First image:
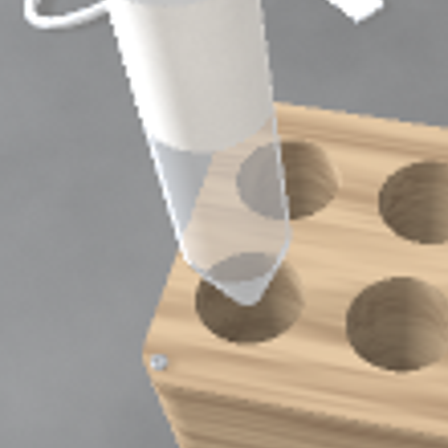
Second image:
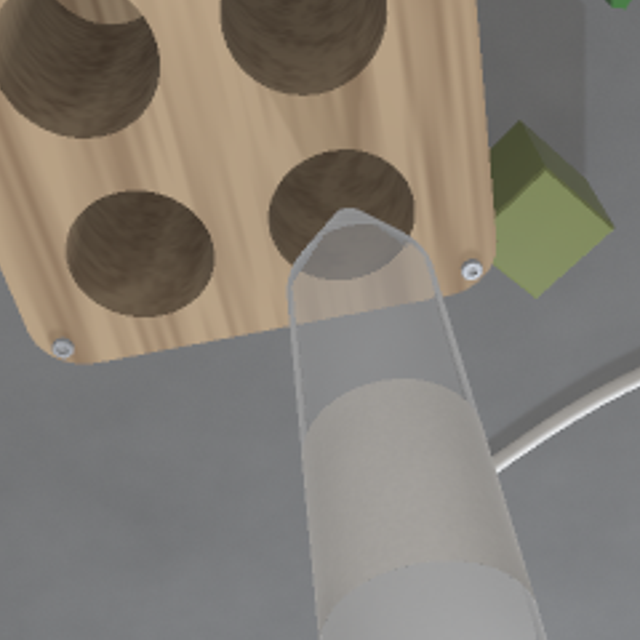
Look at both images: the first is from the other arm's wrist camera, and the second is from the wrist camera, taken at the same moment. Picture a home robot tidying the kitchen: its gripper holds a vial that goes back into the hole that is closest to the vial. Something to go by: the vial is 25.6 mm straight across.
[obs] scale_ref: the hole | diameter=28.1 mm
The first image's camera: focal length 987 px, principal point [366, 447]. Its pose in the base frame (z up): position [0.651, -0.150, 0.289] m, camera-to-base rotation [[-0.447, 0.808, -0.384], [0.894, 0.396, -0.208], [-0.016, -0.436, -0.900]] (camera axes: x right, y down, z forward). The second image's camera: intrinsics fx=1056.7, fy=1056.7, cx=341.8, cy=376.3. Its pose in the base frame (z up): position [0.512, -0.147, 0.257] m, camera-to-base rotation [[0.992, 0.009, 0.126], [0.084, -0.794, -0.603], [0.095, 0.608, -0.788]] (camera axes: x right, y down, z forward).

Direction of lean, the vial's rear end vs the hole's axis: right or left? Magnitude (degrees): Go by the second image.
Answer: 0°
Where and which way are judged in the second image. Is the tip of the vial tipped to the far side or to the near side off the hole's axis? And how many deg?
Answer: 0°
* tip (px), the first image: [248, 294]
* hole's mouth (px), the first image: [250, 296]
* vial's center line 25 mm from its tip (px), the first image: [234, 231]
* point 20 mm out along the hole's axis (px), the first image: [240, 248]
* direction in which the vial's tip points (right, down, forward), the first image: [0.02, 0.44, 0.90]
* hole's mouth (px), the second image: [342, 217]
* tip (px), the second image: [348, 222]
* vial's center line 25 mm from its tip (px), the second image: [362, 295]
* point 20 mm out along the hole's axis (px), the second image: [352, 273]
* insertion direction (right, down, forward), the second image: [-0.09, -0.61, 0.79]
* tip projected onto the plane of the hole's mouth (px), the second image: [347, 217]
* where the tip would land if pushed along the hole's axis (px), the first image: [249, 300]
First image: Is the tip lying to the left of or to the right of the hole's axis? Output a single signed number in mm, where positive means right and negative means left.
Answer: -0.5
